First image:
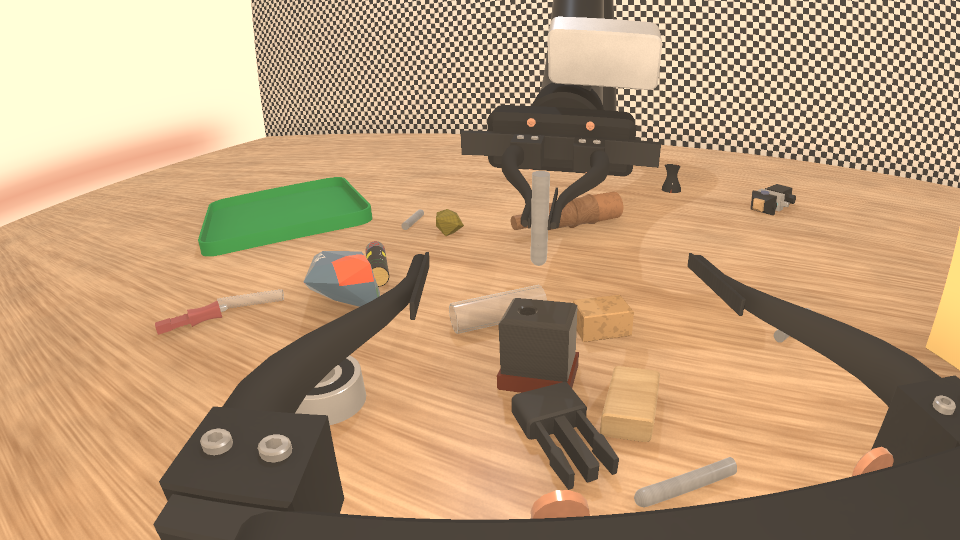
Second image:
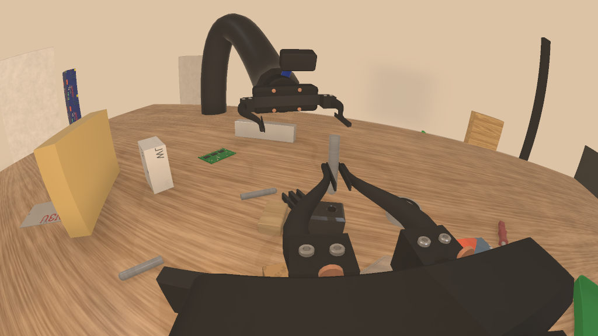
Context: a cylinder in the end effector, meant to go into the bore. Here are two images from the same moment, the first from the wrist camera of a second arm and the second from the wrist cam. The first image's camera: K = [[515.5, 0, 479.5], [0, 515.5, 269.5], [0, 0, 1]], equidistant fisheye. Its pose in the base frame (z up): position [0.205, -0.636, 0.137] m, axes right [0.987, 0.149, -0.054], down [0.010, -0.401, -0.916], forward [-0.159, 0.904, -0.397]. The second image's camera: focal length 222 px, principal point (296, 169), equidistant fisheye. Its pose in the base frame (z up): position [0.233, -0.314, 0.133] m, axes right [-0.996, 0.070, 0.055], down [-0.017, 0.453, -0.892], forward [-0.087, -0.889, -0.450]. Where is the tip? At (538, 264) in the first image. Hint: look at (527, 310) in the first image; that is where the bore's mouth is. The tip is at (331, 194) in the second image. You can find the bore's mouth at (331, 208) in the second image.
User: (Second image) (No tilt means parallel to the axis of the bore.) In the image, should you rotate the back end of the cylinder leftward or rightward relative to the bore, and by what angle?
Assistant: Rightward, 5°
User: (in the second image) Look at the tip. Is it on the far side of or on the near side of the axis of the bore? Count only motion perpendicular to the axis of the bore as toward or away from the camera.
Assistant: near side
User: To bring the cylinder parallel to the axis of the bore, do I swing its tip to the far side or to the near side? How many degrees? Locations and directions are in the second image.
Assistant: far side, 6 deg
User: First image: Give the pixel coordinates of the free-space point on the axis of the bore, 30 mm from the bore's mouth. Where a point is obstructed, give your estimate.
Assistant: (526, 243)
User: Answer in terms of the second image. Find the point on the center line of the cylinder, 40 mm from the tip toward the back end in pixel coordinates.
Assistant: (334, 135)
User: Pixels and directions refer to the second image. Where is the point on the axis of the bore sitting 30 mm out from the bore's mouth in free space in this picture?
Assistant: (337, 173)
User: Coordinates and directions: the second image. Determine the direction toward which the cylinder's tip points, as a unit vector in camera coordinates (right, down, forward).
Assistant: [0.00, 0.94, 0.34]
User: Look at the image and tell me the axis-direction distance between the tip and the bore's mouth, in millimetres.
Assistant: 18 mm
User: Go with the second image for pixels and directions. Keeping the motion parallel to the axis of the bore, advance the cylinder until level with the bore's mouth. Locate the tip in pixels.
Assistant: (328, 214)
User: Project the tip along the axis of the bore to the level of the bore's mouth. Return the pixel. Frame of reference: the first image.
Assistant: (538, 302)
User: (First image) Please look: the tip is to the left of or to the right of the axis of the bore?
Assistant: right
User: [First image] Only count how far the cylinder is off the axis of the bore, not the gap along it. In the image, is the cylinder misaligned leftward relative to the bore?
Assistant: No
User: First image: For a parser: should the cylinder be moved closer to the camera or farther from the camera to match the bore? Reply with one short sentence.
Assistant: It should be moved closer to the camera.
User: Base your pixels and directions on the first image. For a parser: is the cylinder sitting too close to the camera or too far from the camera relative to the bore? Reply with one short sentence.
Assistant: It is too far from the camera.
